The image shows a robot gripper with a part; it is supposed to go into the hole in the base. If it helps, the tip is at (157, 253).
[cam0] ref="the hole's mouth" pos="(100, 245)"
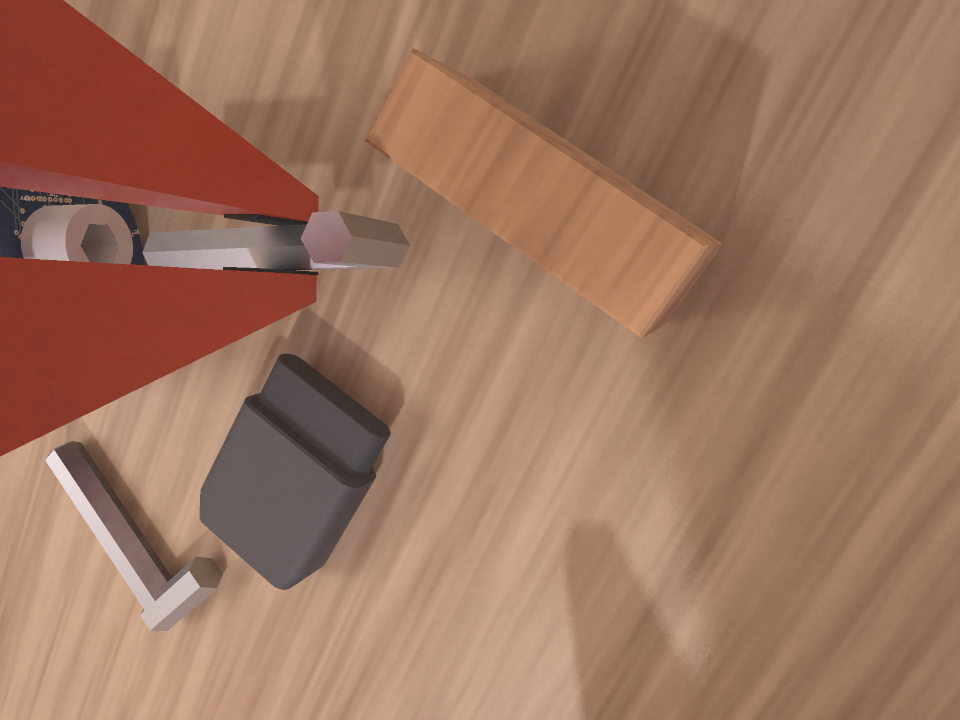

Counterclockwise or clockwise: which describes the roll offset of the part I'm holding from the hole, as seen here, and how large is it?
Clockwise, 4°.
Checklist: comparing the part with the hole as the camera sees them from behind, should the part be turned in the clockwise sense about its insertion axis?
No
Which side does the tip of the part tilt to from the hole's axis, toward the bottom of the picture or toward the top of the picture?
down
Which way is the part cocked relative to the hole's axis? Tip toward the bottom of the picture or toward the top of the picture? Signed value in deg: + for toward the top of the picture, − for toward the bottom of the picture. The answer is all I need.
-2
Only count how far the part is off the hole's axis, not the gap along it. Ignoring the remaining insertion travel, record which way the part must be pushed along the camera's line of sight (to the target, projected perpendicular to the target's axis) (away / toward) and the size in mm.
Toward, 3.4 mm
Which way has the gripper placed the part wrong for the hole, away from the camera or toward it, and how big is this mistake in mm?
Away from the camera, 3.4 mm.
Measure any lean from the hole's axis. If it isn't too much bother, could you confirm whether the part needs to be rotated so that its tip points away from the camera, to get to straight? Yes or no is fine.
Yes
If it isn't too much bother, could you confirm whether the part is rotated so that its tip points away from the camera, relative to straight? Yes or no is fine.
No
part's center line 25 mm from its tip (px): (267, 249)
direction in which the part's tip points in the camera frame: [-0.94, -0.01, 0.34]
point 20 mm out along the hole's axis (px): (181, 244)
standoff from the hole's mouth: 10.8 mm
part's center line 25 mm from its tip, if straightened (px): (263, 253)
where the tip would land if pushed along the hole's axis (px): (115, 254)
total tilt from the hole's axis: 3 deg
